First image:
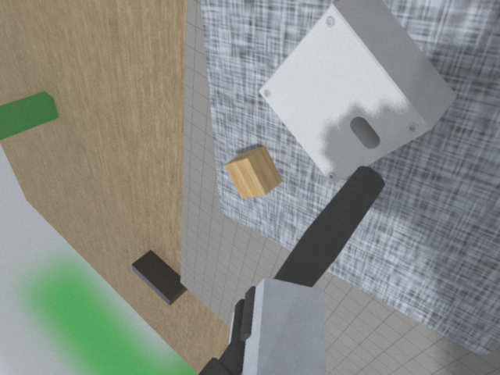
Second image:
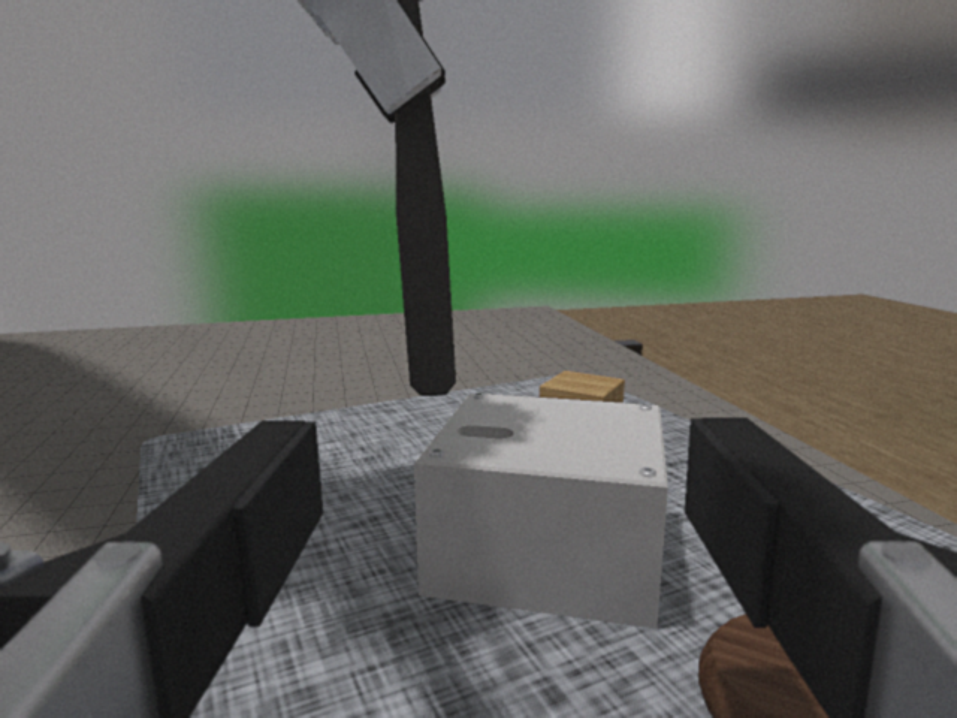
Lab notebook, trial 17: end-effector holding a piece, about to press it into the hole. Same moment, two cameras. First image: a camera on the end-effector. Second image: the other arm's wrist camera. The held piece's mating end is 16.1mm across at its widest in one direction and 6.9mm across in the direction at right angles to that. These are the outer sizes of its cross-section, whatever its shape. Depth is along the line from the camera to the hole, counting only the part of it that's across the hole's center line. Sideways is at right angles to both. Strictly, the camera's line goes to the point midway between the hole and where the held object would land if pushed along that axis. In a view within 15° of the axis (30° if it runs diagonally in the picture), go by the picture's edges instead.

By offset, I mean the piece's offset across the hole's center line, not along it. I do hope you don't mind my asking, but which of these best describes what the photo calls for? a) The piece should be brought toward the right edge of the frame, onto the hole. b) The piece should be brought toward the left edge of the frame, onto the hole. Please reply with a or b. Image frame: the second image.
a
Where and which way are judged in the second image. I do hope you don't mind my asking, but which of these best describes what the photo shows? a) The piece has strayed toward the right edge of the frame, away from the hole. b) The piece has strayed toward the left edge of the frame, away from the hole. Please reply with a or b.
b
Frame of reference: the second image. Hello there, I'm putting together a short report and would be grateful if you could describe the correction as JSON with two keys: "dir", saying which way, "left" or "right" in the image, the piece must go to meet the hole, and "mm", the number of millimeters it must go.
{"dir": "right", "mm": 17}
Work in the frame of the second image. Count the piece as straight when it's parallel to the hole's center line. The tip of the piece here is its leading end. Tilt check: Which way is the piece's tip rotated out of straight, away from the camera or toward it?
The tip is rotated 2.4° away from the camera.
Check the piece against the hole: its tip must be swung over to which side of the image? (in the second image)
Left
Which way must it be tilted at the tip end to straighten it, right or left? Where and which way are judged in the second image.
left
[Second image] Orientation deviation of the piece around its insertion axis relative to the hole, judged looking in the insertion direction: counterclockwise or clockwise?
counterclockwise
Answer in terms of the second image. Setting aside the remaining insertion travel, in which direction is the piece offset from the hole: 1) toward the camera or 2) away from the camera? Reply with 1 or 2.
2
